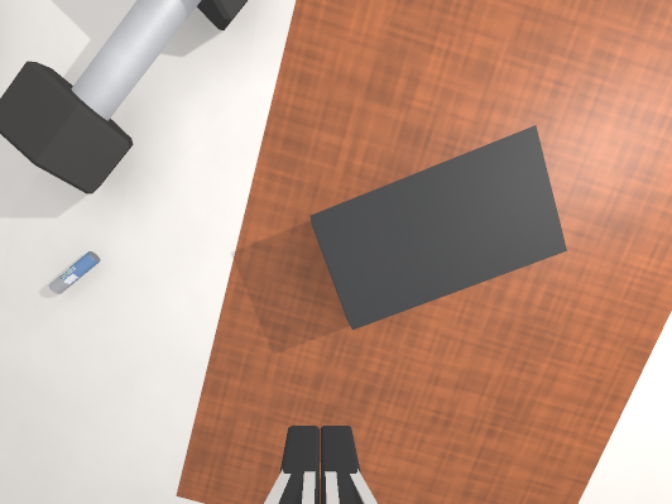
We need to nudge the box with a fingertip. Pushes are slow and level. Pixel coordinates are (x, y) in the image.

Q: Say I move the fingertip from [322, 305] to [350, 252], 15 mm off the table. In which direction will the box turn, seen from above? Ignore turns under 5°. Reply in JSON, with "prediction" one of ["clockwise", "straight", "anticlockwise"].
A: {"prediction": "clockwise"}
